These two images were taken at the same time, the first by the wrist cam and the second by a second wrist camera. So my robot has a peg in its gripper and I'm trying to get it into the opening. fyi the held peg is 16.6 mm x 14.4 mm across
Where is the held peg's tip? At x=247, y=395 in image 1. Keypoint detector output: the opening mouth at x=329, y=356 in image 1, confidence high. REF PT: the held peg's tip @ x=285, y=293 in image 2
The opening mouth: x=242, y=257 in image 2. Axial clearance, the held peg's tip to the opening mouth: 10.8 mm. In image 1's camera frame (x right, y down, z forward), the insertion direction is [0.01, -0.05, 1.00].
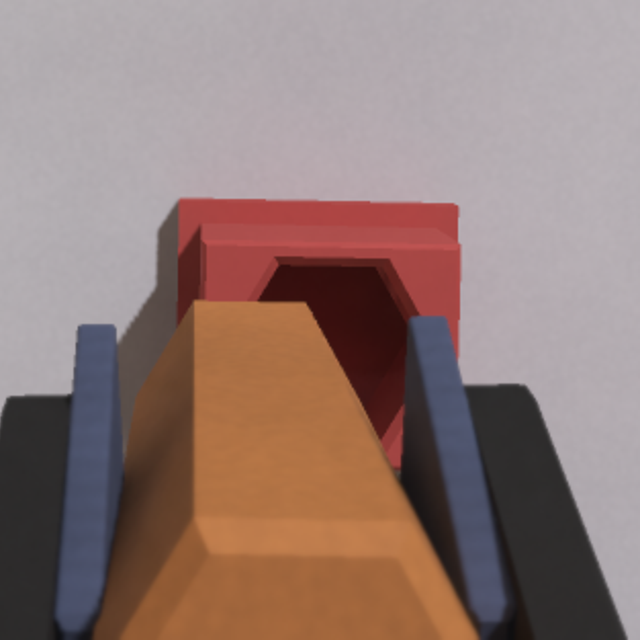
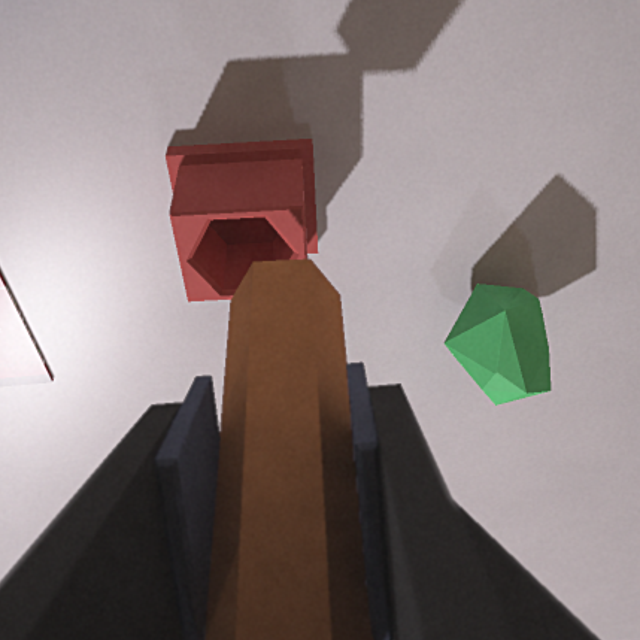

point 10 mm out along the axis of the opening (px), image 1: x=340, y=379
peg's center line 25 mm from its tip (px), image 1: x=260, y=478
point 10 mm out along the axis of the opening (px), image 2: x=240, y=297
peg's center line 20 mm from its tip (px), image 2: x=286, y=394
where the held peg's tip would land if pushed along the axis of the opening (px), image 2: x=284, y=249
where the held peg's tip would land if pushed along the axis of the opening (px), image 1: x=243, y=369
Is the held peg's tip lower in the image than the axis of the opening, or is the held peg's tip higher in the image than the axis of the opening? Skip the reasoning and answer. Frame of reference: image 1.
lower
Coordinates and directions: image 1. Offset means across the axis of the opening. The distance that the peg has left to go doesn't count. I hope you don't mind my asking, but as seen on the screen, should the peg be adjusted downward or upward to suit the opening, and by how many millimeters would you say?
Upward, 1.0 mm
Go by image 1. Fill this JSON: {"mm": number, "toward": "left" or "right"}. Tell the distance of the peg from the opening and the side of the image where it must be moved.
{"mm": 7.0, "toward": "right"}
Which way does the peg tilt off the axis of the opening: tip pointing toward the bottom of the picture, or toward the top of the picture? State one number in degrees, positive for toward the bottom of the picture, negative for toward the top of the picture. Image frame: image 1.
0
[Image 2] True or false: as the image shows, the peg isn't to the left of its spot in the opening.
True
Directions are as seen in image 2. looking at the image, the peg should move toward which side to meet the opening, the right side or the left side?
the left side
